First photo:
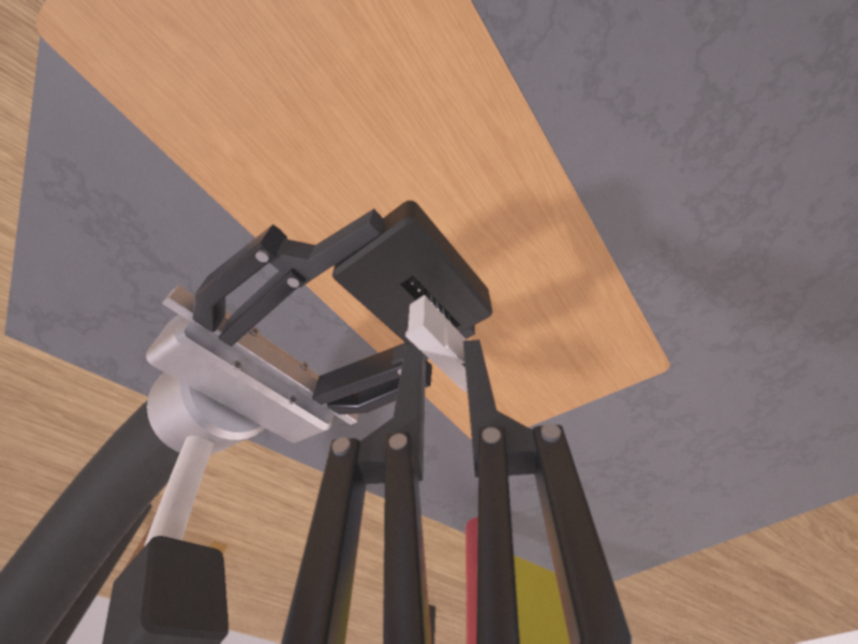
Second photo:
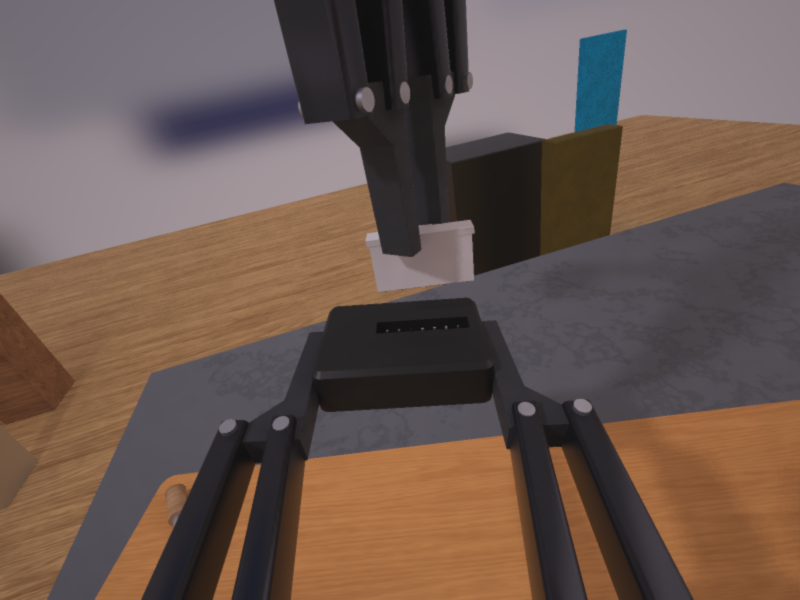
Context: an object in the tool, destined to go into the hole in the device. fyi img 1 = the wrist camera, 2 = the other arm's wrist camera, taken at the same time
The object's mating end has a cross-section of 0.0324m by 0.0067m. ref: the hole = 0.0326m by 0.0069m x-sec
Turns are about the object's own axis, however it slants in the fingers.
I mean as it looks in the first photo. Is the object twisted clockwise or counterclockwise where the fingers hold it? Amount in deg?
32° counterclockwise
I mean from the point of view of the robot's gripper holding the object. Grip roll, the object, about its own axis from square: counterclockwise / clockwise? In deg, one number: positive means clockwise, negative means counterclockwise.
-32
